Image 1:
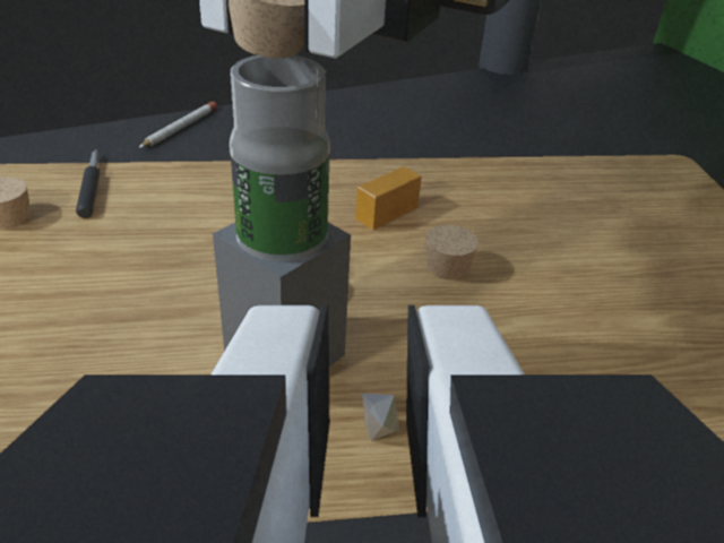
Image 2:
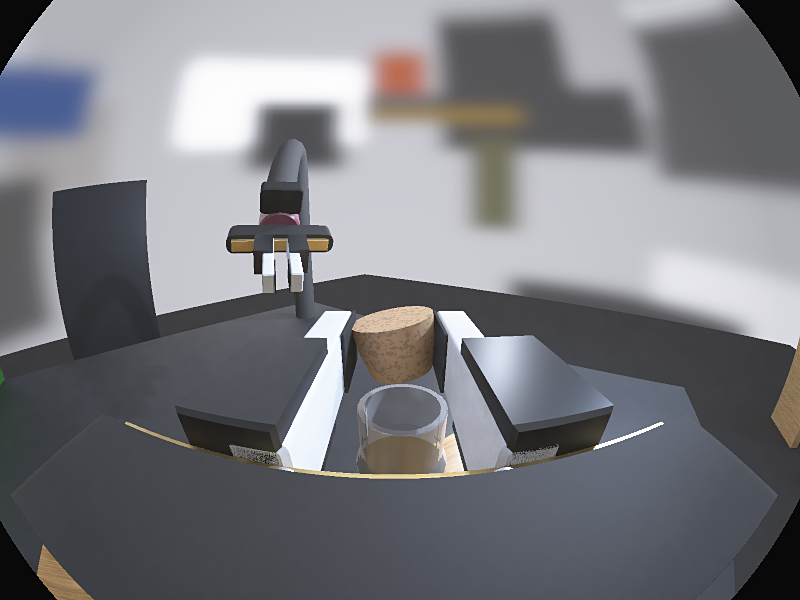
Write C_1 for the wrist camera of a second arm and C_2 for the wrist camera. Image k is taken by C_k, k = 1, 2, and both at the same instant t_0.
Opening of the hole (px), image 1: [278, 70]
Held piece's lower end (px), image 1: [268, 40]
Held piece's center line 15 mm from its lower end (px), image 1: [272, 5]
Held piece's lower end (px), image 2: [401, 368]
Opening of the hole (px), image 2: [402, 406]
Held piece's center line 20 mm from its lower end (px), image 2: [393, 326]
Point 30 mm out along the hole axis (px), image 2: [403, 345]
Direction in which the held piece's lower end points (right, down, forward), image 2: [0.19, 0.97, 0.18]
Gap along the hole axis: 15.6 mm
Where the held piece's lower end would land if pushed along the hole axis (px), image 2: [401, 397]
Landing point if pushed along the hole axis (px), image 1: [269, 76]
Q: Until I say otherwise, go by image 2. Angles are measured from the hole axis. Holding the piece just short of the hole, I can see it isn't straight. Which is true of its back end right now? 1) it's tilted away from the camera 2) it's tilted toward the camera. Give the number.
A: 1
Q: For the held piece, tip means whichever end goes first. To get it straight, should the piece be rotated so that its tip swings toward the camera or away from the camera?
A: Away from the camera
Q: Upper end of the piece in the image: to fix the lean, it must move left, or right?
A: right
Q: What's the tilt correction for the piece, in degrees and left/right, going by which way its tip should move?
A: 11° left
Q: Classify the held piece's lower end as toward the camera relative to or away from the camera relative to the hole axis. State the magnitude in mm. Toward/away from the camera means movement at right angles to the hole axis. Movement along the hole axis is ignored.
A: Away, 7.6 mm
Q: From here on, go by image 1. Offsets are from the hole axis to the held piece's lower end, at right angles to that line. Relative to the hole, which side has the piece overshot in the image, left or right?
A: Left
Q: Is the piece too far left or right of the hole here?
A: left
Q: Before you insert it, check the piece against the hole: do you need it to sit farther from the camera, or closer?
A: Farther
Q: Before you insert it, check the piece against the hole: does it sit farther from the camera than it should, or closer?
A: Closer
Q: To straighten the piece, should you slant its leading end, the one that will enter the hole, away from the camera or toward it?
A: toward
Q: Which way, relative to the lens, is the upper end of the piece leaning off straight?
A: Toward the lens
